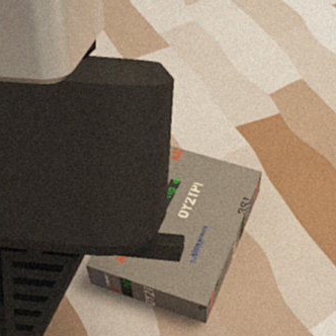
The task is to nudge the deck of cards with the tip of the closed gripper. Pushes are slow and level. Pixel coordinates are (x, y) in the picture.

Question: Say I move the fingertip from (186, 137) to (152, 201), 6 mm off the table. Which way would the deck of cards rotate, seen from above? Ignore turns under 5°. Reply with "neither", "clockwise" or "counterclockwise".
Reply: counterclockwise

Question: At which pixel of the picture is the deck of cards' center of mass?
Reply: (179, 225)

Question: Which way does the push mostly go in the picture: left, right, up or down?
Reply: down
